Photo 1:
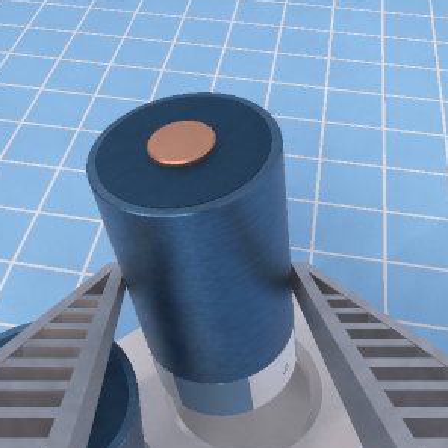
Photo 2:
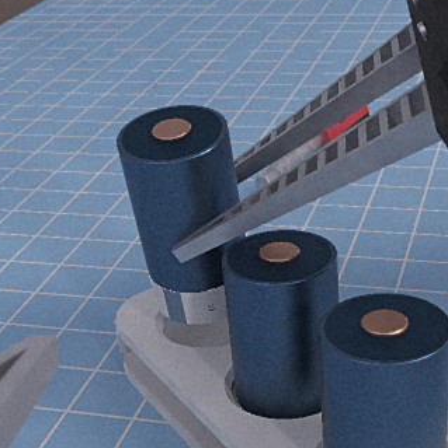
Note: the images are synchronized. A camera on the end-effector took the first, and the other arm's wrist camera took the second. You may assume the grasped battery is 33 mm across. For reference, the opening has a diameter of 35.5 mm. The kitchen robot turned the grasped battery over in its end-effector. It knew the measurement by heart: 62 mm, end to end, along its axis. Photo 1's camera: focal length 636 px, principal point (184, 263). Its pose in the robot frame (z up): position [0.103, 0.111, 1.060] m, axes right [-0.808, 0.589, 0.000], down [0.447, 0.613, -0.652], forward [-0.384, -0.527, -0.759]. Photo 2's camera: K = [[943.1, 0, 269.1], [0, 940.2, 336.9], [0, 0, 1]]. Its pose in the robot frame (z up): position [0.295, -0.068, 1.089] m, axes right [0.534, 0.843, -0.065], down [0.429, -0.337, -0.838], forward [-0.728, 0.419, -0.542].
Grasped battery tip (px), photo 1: (225, 354)
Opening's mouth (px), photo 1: (242, 382)
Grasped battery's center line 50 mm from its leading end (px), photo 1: (192, 196)
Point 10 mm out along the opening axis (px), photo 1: (245, 361)
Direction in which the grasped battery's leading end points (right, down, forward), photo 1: [0.16, 0.67, 0.72]
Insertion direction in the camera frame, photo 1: [0.00, 0.65, 0.76]
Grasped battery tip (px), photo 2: (204, 292)
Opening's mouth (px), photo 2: (211, 315)
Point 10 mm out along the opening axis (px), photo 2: (208, 291)
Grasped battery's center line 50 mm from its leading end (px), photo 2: (178, 164)
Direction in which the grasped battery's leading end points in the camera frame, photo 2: [0.11, 0.74, 0.67]
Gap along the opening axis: 12.3 mm
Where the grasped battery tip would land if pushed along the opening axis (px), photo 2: (208, 323)
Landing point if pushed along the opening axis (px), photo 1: (222, 380)

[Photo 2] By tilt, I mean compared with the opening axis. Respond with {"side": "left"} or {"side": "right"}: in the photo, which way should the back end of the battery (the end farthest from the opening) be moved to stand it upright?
{"side": "right"}

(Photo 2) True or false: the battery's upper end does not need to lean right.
false

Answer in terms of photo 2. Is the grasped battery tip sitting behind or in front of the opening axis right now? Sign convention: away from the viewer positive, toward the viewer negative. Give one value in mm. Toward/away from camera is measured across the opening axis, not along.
-4.7

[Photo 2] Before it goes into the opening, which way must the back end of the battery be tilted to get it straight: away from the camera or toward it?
The back end must be tilted 9° away from the camera.

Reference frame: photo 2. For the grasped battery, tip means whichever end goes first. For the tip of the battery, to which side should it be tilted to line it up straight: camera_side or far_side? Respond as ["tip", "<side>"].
["tip", "camera_side"]

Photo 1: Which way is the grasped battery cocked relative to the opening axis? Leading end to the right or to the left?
Right

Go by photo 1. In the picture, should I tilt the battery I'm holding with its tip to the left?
Yes
